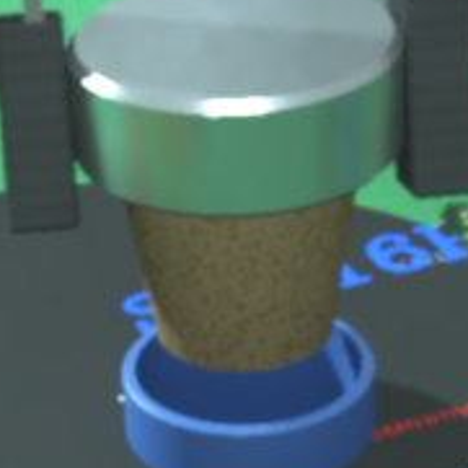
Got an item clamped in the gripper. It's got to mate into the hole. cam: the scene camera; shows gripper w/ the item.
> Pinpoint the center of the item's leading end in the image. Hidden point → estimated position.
(245, 325)
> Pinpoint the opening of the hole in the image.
(247, 363)
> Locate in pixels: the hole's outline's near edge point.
(250, 425)
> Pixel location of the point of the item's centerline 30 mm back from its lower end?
(235, 90)
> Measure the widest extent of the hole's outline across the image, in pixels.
228 px
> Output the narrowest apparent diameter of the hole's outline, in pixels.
119 px
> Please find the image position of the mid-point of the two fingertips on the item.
(241, 204)
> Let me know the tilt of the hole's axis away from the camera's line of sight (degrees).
59°
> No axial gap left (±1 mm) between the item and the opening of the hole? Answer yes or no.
no
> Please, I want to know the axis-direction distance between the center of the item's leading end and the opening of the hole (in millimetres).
4.0 mm
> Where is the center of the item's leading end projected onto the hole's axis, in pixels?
(246, 333)
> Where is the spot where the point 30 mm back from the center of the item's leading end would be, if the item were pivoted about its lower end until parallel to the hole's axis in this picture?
(235, 90)
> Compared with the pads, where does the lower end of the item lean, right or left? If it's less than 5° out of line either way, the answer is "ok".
ok
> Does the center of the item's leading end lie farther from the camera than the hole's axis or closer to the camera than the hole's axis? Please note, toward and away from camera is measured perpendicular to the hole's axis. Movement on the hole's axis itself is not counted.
farther
